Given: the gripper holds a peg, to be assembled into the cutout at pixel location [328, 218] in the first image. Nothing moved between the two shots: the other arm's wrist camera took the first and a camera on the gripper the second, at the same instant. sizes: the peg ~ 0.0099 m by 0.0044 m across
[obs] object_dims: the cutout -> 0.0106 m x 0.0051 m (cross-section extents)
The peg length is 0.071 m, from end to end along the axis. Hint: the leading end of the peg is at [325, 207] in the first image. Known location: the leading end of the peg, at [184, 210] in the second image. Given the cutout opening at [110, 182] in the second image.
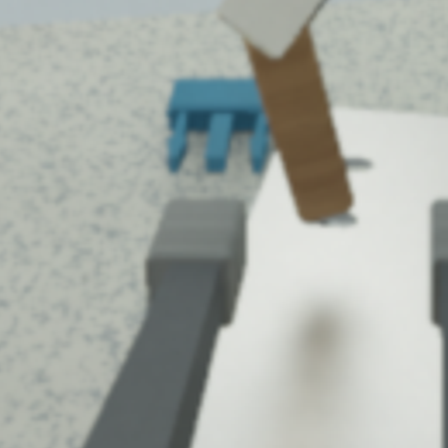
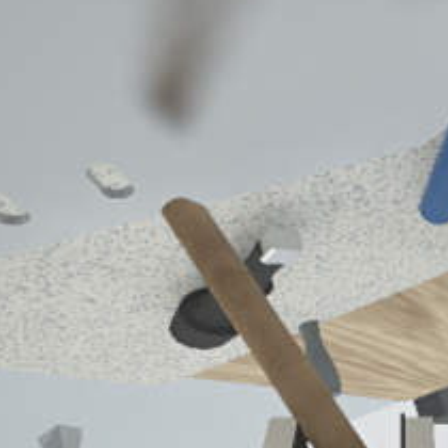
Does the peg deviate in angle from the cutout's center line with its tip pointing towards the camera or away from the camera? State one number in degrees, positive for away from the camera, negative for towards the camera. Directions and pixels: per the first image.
17
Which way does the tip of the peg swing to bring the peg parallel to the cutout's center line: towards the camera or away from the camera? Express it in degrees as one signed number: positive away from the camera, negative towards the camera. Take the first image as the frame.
-17
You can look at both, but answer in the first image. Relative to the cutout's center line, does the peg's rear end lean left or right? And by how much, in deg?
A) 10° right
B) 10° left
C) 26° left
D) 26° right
B
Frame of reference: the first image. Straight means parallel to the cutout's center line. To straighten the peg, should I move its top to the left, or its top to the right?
Top to the right
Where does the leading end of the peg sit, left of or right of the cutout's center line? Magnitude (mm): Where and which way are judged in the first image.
left, 0.4 mm
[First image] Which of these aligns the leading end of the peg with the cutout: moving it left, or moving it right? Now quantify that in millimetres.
right, 0.4 mm
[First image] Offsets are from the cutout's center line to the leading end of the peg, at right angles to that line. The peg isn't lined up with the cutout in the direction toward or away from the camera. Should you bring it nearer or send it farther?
Farther
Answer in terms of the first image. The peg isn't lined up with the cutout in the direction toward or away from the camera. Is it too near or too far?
Too near
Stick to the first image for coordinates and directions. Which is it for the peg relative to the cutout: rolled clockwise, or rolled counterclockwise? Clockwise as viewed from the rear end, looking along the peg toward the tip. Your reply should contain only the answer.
counterclockwise
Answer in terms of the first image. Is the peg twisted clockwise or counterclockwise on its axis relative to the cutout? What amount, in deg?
counterclockwise, 18°
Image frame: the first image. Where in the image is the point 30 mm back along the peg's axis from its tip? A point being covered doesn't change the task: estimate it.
[290, 81]
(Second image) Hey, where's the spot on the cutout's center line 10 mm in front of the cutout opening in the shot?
[117, 233]
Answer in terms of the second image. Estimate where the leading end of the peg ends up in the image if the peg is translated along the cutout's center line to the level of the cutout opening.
[174, 159]
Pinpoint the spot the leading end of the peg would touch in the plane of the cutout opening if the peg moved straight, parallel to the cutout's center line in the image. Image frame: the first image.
[326, 258]
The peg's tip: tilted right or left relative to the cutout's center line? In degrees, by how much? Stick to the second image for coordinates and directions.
left, 20°
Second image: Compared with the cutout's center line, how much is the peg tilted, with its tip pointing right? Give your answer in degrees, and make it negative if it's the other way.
-20
